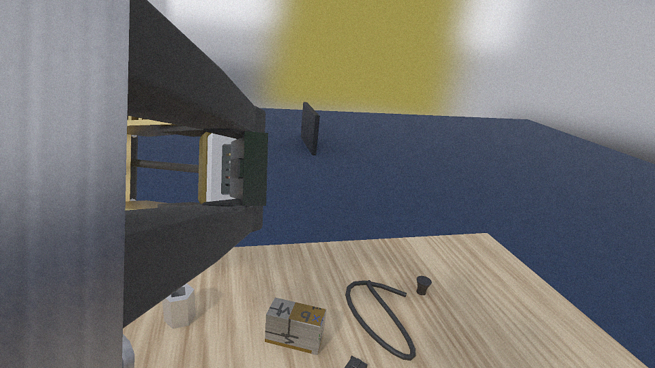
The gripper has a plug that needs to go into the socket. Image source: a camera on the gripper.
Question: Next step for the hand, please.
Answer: It's lined up and straight, so slide it straight in.
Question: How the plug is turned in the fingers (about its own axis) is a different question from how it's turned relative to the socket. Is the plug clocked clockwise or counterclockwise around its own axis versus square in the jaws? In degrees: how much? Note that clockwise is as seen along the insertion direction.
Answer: 0°
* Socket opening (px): [230, 169]
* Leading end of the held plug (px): [239, 169]
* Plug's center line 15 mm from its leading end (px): [250, 169]
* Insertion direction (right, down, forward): [-0.41, -0.03, 0.91]
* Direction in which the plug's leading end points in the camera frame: [-0.41, -0.03, 0.91]
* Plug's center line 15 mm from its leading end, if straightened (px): [250, 168]
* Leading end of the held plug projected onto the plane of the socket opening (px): [229, 169]
